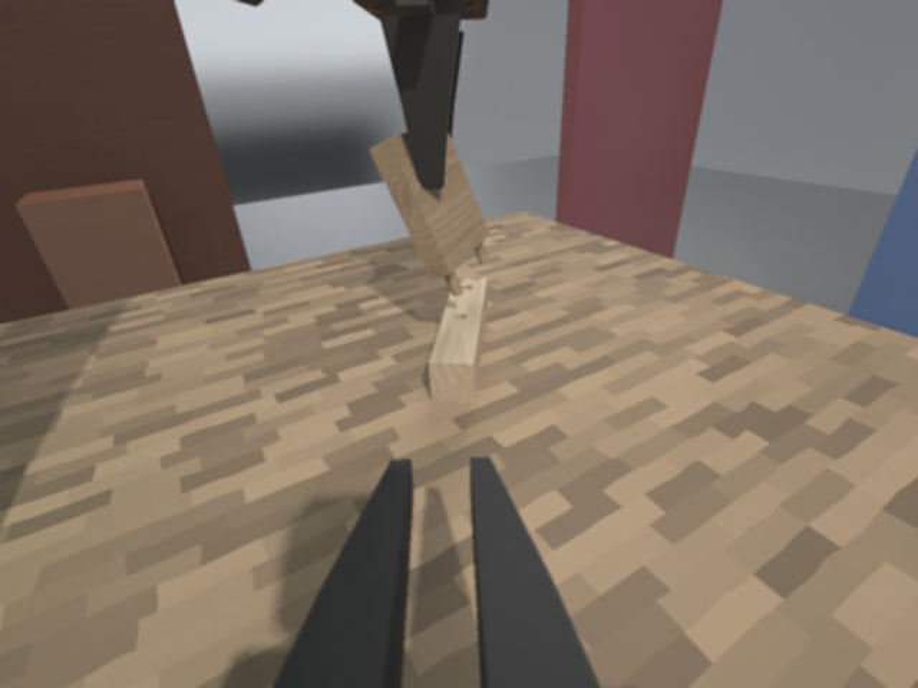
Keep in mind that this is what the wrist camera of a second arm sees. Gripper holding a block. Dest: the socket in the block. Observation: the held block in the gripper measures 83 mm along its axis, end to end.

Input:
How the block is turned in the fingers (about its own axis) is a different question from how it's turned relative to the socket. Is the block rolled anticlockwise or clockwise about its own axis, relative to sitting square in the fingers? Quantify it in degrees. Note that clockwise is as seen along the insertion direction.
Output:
23.1 degrees clockwise

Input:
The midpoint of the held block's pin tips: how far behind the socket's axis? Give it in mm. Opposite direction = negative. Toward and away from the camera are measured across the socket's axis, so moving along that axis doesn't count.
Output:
0.4

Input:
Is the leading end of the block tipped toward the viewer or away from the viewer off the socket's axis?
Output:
toward

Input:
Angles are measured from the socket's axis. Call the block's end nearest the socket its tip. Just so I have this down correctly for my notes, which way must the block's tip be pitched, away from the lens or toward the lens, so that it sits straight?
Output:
Away

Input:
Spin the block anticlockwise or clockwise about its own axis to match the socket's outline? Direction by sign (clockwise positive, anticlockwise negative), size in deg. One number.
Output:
-18.6

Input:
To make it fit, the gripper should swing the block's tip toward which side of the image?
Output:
Left

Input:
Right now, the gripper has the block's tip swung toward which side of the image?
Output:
Right

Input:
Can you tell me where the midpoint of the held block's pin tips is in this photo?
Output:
[472, 277]

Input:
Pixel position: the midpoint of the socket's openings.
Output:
[463, 301]

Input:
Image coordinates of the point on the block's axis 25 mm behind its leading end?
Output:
[454, 237]

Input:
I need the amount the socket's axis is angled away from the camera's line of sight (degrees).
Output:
65.0

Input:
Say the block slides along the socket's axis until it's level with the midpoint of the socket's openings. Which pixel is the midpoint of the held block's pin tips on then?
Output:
[473, 300]
